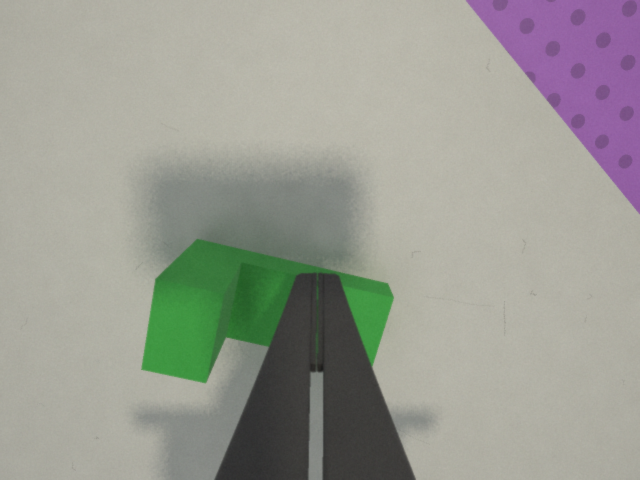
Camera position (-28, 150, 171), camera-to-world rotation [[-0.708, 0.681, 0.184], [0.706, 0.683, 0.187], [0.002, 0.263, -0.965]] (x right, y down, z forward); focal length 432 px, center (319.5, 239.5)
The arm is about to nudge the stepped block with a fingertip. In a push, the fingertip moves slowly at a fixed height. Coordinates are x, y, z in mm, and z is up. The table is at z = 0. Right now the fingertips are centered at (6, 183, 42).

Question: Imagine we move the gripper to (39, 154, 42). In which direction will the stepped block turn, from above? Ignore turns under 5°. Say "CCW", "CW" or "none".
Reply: CCW

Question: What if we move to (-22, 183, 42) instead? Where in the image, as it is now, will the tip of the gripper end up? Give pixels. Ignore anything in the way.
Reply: (380, 218)

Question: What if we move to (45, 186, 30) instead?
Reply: (247, 343)

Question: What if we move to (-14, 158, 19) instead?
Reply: (307, 169)

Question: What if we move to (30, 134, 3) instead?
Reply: (185, 202)
